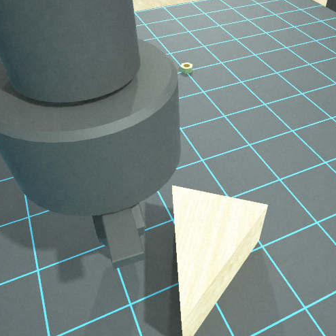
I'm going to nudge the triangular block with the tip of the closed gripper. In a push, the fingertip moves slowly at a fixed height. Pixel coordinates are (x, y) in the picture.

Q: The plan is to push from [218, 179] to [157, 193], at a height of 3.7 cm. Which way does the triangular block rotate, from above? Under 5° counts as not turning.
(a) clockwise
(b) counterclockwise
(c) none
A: b
